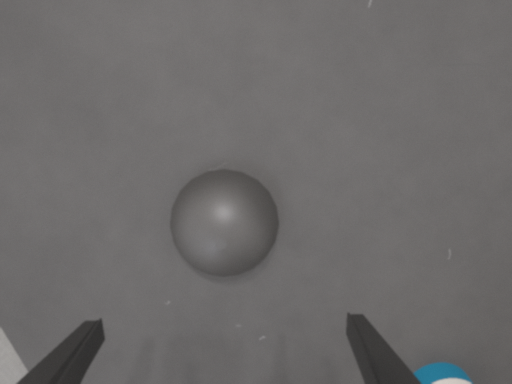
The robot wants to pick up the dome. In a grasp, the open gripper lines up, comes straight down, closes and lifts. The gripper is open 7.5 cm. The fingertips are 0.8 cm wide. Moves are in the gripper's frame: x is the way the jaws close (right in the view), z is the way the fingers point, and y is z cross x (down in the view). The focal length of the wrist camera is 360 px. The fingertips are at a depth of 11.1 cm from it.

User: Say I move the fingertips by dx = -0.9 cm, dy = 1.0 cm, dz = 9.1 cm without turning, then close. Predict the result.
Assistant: It slips out of the fingers as they lift.

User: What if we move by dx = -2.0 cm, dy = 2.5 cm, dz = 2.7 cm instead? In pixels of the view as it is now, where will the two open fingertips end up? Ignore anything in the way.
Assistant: (89, 340) and (276, 335)

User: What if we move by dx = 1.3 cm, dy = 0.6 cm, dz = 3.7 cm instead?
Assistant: (172, 282) and (354, 278)

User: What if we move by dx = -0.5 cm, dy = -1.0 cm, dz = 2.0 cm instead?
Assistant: (108, 267) and (320, 262)
